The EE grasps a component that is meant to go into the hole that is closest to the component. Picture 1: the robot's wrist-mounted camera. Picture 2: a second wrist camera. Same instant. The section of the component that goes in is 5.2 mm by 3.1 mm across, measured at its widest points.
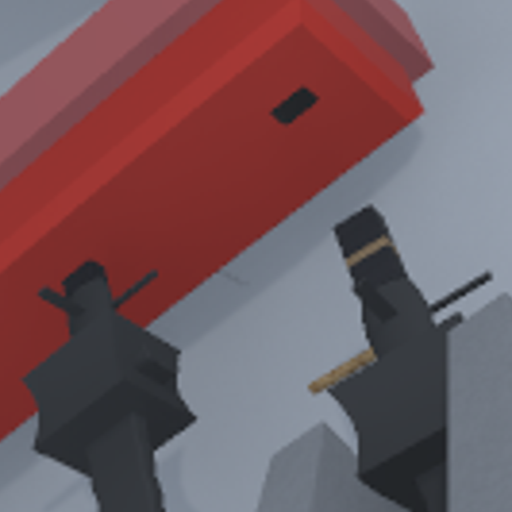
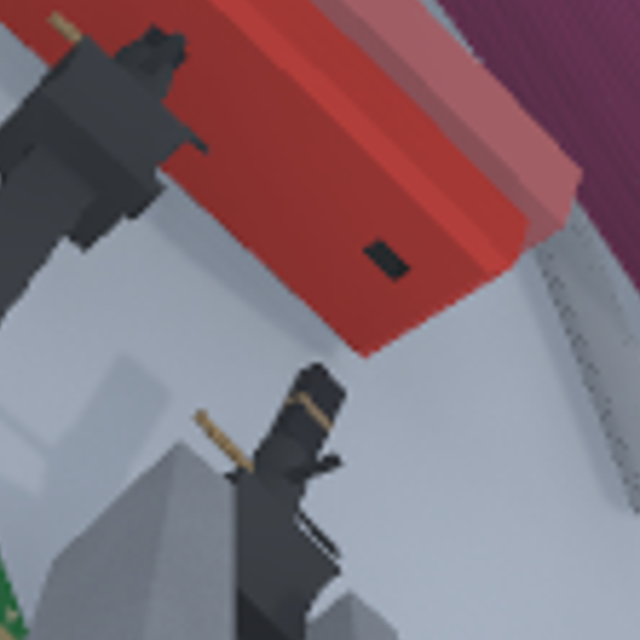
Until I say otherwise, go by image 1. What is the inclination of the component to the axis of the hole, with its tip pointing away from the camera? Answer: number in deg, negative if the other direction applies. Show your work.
If it were straight, the component would be seen about 47° from end-on
It's seen about 47° from end-on
Its back end leans 47 - 47 = 0°
Answer: 0

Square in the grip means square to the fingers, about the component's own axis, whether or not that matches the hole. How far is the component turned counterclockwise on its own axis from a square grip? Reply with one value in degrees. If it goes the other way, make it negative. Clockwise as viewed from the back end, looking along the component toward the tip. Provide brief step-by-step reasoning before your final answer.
Across its tip, its midline runs from [338, 234] to [378, 210]
Square in the fingers, that would run from [339, 236] to [376, 208]
So it's rolled about 7° clockwise
Answer: -7

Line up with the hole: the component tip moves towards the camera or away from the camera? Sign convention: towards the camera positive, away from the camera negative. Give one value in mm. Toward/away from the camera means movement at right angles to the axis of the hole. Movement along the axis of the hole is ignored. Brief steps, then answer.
Image 1: tip at [358, 222], hole at [294, 106]
Image 2: tip at [323, 381], hole at [386, 260]
Let g be the gap along the axis, d the offset away from image 1's camera, and s the offset to the right in image 1
s ≈ 1.9 mm
In image 1 it looks 14.4 mm out along the axis: 0.66 g + 0.75 d - 0.01 s = 14.4
In image 2 it looks -0.6 mm across the axis (right is positive): -0.73 d + 0.69 s = -0.6
Solving: g = 18.9 mm, d = 2.6 mm
Answer: 2.6
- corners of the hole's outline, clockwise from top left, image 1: [268, 112], [303, 85], [320, 99], [285, 127]
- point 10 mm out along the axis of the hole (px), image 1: [315, 160]
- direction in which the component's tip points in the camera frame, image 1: [-0.29, -0.70, 0.65]
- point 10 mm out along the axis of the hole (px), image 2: [361, 313]
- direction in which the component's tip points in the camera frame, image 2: [0.38, -0.67, 0.64]
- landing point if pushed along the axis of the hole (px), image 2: [373, 277]
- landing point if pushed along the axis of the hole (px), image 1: [315, 115]

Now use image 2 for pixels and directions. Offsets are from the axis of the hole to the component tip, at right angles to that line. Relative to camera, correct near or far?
Near

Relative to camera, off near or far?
Far
